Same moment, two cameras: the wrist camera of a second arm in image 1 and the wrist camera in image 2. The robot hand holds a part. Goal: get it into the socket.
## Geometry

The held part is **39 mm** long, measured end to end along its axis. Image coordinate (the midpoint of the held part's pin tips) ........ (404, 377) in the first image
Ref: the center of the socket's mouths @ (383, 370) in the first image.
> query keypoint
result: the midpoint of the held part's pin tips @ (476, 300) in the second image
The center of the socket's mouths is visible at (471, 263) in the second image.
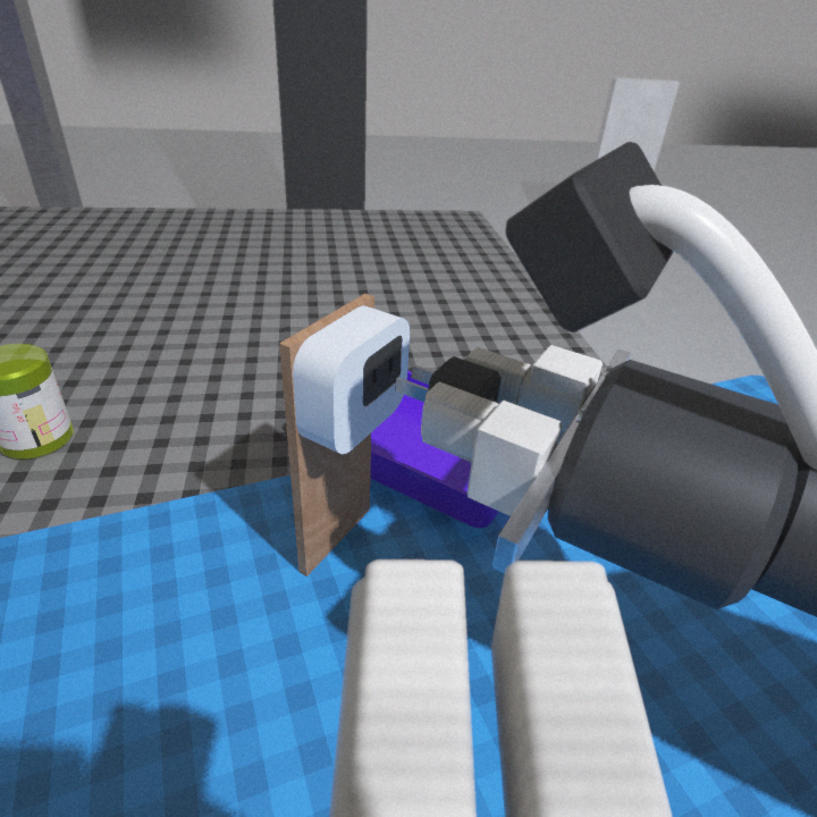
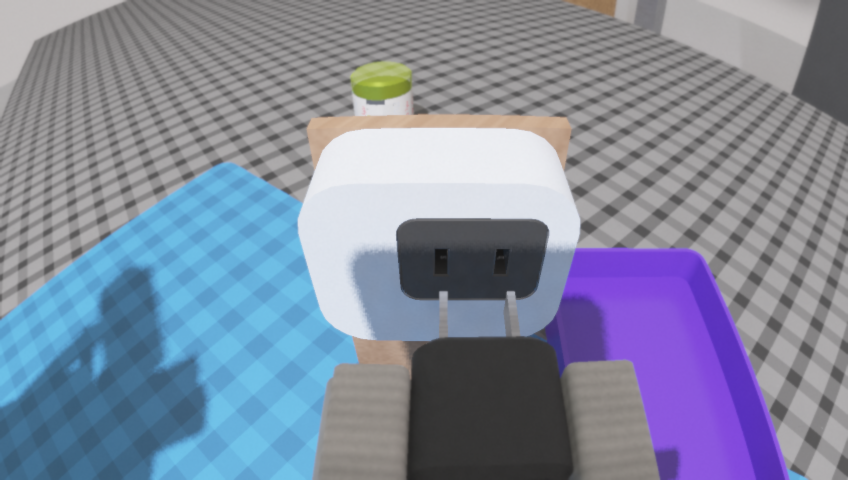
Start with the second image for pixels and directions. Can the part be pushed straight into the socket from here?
Yes. It's lined up and straight, so slide it straight in.
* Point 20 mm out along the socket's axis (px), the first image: (423, 385)
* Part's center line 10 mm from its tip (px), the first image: (424, 384)
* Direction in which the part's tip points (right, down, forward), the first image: [-0.85, -0.34, 0.39]
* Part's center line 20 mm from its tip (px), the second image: (481, 392)
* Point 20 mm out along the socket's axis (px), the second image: (476, 342)
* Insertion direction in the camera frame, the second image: [0.02, -0.69, 0.72]
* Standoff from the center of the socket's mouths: 10 mm
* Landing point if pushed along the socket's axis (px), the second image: (473, 261)
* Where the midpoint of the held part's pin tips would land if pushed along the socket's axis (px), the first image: (383, 369)
